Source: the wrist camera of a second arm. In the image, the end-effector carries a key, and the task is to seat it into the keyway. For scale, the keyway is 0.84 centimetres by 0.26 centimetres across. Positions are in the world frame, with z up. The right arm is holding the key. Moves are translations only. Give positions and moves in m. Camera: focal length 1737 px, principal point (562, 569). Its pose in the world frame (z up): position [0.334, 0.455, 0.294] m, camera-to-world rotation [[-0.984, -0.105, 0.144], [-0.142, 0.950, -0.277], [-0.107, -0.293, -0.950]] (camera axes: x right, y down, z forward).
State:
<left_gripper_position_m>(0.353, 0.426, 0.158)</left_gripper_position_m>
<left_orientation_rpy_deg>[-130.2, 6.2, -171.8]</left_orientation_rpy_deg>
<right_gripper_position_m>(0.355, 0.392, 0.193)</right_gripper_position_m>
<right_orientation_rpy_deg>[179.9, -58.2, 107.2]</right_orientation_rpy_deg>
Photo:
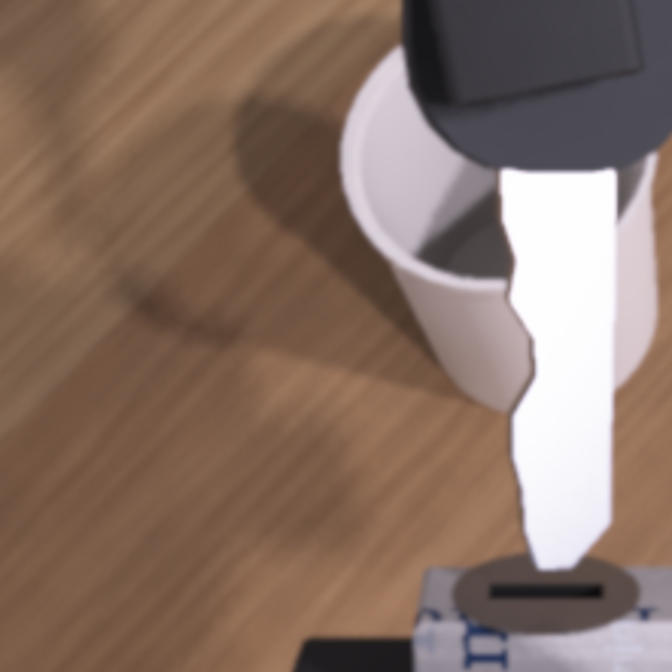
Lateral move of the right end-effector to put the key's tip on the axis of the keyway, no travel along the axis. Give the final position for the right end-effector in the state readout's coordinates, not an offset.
(0.356, 0.391, 0.192)

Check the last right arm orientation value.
[179.9, -58.2, 107.2]

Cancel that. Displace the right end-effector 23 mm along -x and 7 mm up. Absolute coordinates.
(0.332, 0.392, 0.200)
